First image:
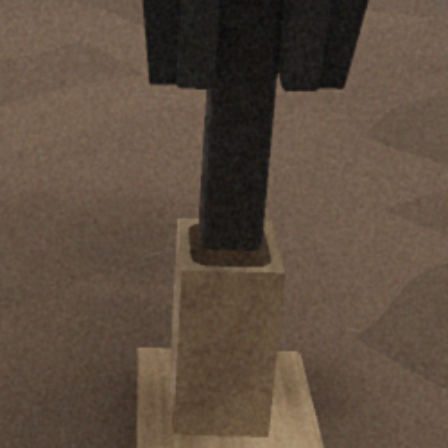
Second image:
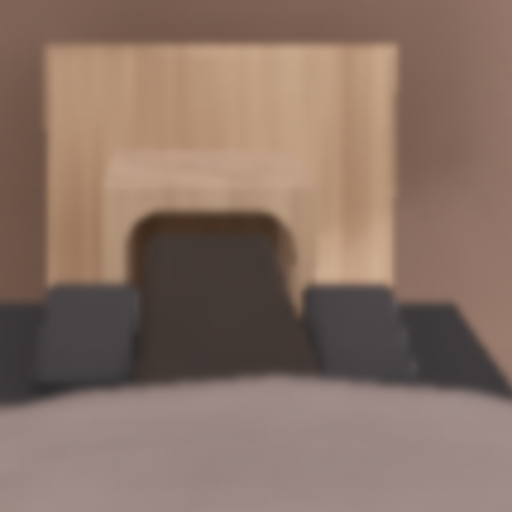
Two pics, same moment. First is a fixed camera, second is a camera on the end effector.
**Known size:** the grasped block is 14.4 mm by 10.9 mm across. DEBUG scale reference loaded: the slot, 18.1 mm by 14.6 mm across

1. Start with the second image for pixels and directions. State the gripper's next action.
It's lined up and straight, so guide it straight in.
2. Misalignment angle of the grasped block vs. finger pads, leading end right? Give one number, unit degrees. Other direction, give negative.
0
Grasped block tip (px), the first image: [229, 233]
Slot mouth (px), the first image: [228, 244]
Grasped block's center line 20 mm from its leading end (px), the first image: [237, 132]
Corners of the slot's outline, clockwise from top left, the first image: [187, 222], [263, 224], [273, 267], [191, 265]
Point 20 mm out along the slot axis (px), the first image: [236, 143]
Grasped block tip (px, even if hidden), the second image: [209, 317]
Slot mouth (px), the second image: [209, 316]
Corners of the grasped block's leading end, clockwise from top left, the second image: [150, 237], [269, 237], [268, 396], [151, 396]
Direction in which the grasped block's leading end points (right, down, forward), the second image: [0.00, -0.21, 0.98]
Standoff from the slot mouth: 2 mm
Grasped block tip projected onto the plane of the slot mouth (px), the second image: [209, 313]
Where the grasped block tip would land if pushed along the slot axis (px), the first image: [228, 243]
